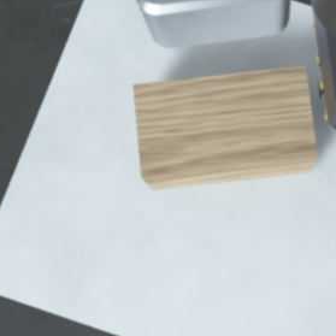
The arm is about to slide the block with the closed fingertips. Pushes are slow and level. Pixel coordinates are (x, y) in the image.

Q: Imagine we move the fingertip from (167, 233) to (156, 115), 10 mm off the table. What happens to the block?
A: It slides, and turns clockwise by about 45° (seen from above).
